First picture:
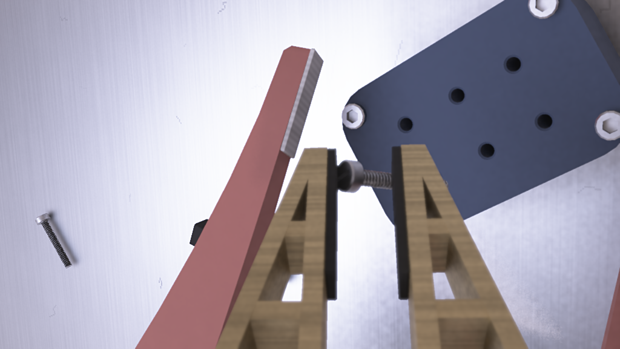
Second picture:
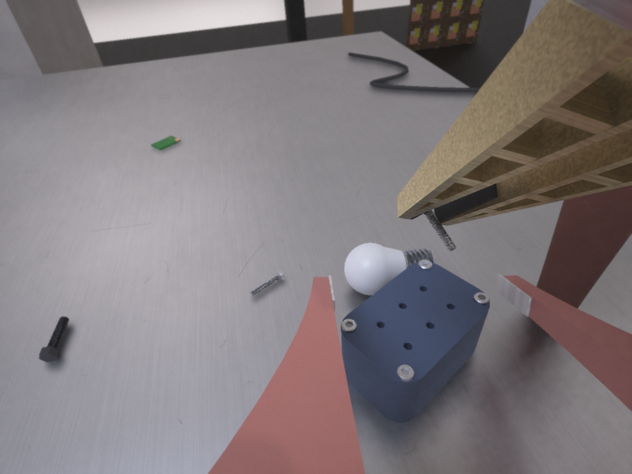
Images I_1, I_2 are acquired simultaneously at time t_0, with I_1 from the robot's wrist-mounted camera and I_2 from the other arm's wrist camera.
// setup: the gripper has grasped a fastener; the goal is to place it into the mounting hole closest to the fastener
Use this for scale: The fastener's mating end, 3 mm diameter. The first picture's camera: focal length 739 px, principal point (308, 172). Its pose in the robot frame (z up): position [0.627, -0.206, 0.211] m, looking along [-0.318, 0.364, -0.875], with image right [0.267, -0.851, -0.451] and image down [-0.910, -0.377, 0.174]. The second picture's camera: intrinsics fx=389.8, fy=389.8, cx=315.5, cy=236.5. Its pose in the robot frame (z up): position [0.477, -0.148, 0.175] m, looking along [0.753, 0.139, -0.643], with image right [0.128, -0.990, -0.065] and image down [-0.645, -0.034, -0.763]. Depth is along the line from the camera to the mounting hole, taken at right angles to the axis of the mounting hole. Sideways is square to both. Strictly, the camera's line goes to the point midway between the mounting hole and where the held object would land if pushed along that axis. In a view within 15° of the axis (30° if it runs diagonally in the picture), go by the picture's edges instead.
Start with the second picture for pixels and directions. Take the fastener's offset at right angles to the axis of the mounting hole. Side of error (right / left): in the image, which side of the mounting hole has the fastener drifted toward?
Right

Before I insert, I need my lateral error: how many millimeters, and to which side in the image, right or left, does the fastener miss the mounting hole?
2.1 mm, right

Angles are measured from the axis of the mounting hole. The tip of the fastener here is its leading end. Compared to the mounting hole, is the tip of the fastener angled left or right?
Right.

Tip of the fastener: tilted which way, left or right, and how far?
33° to the right

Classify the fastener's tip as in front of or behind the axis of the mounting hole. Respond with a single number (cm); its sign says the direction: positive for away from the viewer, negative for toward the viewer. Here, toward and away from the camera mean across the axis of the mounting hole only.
0.11
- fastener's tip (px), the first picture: (443, 187)
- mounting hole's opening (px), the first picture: (486, 150)
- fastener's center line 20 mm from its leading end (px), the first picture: (358, 177)
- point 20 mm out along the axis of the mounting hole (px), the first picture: (465, 164)
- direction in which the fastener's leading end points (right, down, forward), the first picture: [0.84, 0.10, 0.54]
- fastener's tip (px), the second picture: (452, 248)
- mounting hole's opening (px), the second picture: (430, 324)
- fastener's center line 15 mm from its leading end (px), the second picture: (433, 219)
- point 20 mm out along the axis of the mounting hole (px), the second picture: (436, 294)
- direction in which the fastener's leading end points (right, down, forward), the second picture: [0.60, 0.68, 0.43]
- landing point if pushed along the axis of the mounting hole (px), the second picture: (436, 324)
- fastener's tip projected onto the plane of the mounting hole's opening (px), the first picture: (496, 152)

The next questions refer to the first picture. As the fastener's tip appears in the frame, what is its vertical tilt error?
Tip tilted down

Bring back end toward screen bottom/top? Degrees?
Toward screen bottom, 12°
